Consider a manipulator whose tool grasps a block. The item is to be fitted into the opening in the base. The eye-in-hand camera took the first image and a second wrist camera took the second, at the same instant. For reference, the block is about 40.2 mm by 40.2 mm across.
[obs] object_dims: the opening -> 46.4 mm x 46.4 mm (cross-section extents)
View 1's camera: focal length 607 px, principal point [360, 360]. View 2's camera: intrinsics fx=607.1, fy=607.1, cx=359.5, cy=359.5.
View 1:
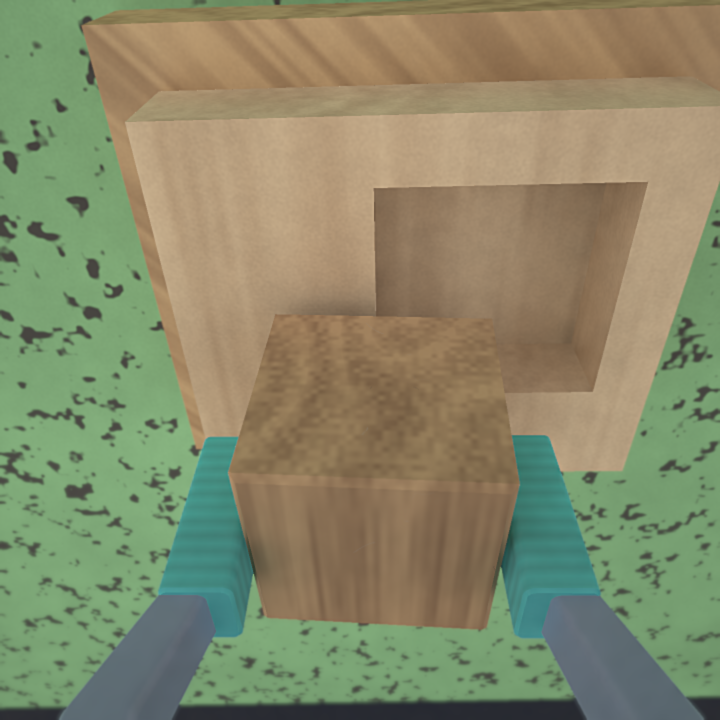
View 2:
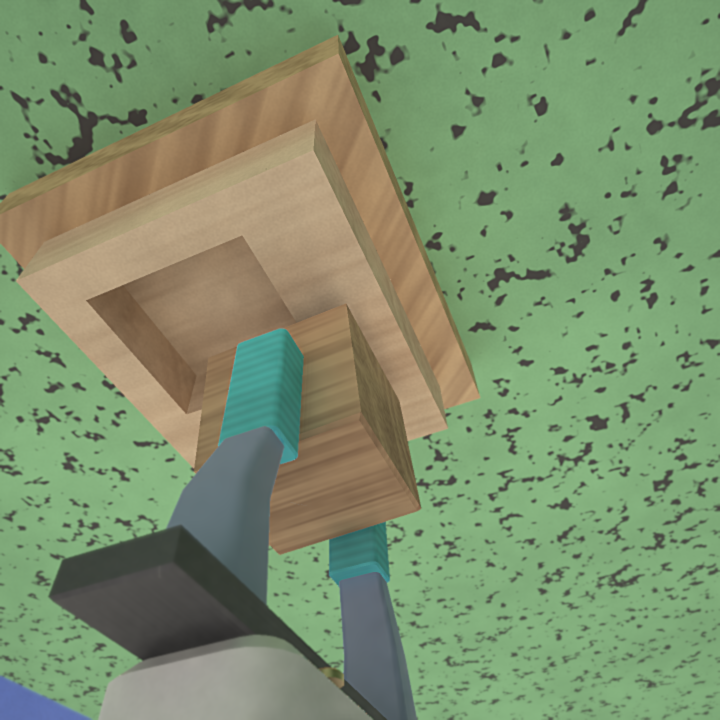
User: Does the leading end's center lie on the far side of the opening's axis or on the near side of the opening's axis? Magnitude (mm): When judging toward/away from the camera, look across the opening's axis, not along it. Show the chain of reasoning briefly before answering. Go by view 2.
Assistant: View 2: leading end at [308, 378], opening at [211, 335]
View 1: leading end at [382, 392], opening at [495, 301]
Let g be the gap along the axis, d the offset away from view 2's camera, and s the offset to the right in view 2
s ≈ 28.3 mm
In view 2 it looks 5.1 mm out along the axis: 0.63 g + 0.77 d - 0.1 s = 5.1
In view 1 it looks 10.9 mm out along the axis: 0.55 g - 0.69 d + 0.48 s = 10.9
Solving: g = 4.0 mm, d = 7.1 mm
Final answer: Far side, 7.1 mm

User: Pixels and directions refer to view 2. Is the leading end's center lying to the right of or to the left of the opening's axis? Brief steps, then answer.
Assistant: Leading end at [308, 378], opening at [211, 335]
Gap along the axis ≈ 4.0 mm
Pushed straight in, it lands at [309, 368]
Its miss has a component of 101.9 px right
Scale that way ≈ 3.6 px/mm
Offset = 101.9 / 3.6 = 28.3 mm
Final answer: Right

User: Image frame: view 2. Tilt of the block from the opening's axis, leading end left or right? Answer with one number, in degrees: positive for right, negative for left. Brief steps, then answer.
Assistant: Leading end at [308, 378]
30 mm back along its center line: [313, 461]
If it were straight, that would be at [305, 459]
The difference has a component of 8.7 px right
At about 4.04 px/mm, that's 8.7 / 4.04 = 2.2 mm
Its rear end leans asin(2.2 / 30) = 4° that way, so its leading end points left
Final answer: -4

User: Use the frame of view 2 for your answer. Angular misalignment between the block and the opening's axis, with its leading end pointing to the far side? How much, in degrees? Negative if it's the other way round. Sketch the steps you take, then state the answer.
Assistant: Leading end at [308, 378]
30 mm back along its center line: [313, 461]
If it were straight, that would be at [305, 459]
The difference has a component of 1.3 px to the far side
At about 2.7 px/mm, that's 1.3 / 2.7 = 0.5 mm
Its rear end leans asin(0.5 / 30) = 1° that way, so its leading end points to the near side
Final answer: -1

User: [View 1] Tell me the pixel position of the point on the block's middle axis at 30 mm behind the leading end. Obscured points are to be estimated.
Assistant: [375, 512]

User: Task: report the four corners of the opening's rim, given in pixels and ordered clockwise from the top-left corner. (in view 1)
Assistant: [373, 188], [648, 181], [593, 391], [377, 394]

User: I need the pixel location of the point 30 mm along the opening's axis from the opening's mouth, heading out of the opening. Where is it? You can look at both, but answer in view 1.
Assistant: [527, 404]

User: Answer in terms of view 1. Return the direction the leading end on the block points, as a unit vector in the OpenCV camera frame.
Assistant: [0.07, -0.64, 0.76]

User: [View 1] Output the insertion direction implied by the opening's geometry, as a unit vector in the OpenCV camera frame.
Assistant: [0.02, -0.60, 0.80]

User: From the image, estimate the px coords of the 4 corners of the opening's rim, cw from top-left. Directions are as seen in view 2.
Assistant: [85, 300], [242, 235], [324, 366], [186, 414]

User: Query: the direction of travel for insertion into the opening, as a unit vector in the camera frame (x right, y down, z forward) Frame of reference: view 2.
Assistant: [-0.03, -0.65, 0.76]

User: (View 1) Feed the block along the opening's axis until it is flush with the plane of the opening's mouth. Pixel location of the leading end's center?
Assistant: [382, 379]
